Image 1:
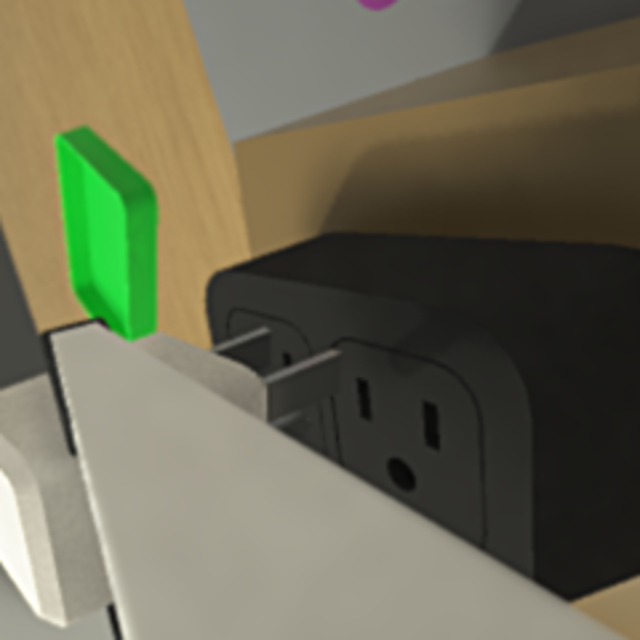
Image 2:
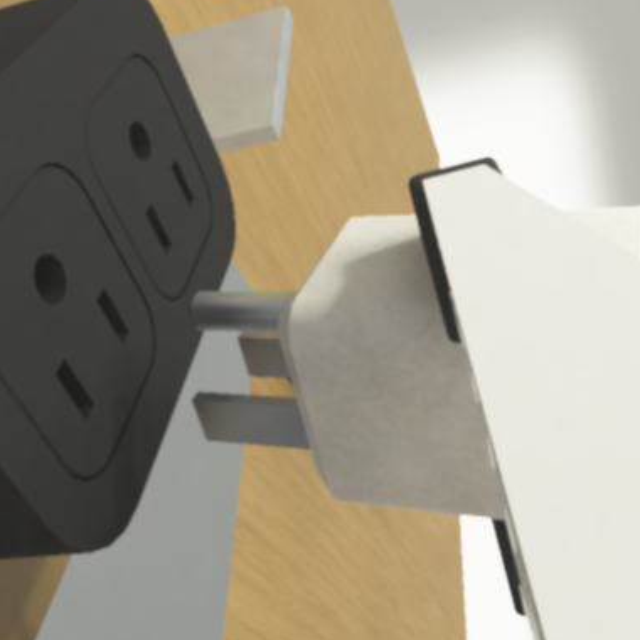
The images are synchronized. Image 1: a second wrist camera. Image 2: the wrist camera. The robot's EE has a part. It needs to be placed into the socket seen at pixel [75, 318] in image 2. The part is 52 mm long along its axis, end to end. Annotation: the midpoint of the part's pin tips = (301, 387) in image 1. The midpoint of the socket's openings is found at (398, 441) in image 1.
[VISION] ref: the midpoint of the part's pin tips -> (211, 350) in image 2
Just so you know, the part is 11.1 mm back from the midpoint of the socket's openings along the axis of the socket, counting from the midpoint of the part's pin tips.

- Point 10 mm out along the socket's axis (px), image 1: (338, 463)
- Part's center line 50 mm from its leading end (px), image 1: (11, 510)
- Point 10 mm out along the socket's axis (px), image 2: (152, 306)
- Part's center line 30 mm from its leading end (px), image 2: (449, 359)
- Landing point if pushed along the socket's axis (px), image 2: (132, 362)
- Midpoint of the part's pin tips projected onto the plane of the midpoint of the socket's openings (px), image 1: (366, 364)

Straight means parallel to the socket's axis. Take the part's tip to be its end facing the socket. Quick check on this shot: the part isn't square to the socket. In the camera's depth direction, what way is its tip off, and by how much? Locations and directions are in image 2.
Away from the camera, 7°

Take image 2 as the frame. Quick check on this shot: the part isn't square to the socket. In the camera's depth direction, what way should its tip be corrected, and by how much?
Toward the camera, 7°

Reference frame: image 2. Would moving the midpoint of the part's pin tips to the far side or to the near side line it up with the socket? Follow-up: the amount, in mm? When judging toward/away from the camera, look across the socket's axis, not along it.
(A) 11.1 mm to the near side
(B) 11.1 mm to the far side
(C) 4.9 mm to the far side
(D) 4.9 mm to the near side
A

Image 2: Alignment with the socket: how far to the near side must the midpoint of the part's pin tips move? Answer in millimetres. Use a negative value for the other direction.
11.1

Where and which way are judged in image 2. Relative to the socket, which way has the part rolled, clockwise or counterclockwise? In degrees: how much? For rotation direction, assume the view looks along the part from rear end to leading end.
Clockwise, 7 degrees

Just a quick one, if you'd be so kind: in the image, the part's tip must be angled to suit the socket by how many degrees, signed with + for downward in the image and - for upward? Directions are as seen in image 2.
+9°

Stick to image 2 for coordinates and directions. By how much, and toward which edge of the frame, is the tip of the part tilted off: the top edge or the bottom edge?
9° toward the top edge

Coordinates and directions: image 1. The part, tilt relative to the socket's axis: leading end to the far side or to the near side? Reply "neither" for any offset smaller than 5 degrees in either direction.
Far side
